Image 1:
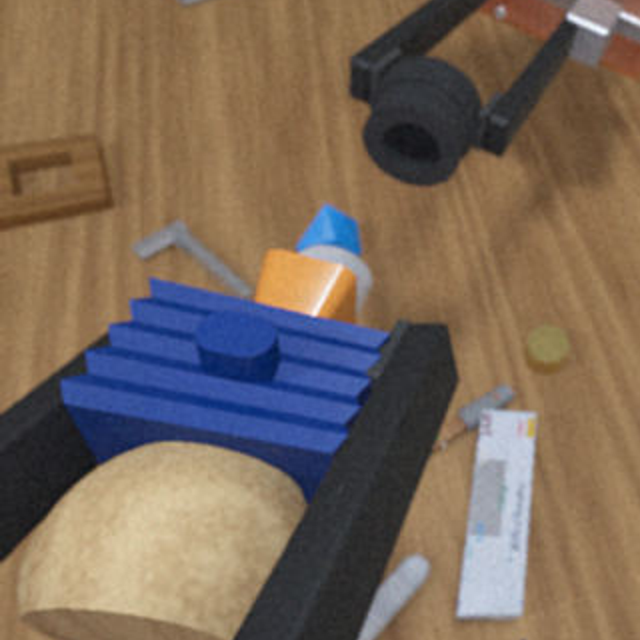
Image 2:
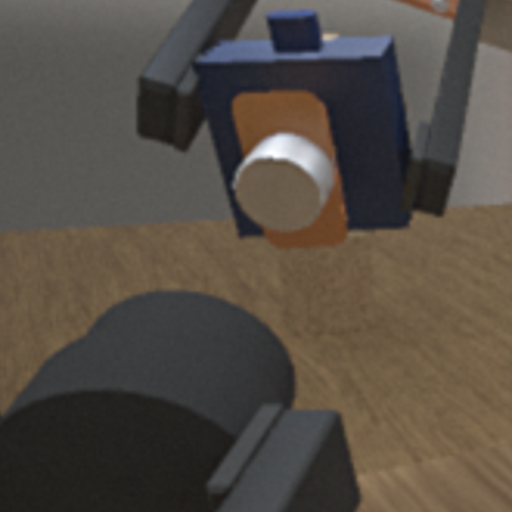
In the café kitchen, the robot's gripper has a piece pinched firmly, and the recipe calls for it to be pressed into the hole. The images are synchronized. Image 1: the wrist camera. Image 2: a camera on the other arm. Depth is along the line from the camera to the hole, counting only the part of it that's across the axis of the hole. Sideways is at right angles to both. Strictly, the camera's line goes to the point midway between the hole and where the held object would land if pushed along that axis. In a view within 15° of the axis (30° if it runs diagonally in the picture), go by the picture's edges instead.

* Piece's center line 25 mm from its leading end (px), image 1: (277,377)
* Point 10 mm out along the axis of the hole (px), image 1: (401,170)
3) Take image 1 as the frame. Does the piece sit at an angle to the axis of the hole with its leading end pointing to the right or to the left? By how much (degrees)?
Right, 1°
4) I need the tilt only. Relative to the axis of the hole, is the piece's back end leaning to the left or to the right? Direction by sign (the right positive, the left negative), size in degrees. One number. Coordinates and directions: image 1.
-1
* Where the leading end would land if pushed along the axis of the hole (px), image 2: (195,346)
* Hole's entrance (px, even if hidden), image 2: (191,377)
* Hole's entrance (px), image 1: (411,148)
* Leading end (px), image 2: (278,194)
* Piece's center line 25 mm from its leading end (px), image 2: (308,148)
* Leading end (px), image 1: (335,270)
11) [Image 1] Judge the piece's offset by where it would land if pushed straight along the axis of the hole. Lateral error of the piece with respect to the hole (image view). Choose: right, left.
Left
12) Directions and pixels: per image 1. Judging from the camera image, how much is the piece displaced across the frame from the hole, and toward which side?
3 mm toward the left
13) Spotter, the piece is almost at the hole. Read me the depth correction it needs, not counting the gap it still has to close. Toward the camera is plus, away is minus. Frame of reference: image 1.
-4 mm
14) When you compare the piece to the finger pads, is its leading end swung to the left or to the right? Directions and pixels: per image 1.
Right
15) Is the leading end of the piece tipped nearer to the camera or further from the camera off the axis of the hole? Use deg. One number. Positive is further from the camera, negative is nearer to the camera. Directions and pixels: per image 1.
-1
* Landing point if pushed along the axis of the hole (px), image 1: (406,132)
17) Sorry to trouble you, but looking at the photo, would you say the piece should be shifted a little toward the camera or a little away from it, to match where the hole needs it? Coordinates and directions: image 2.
away
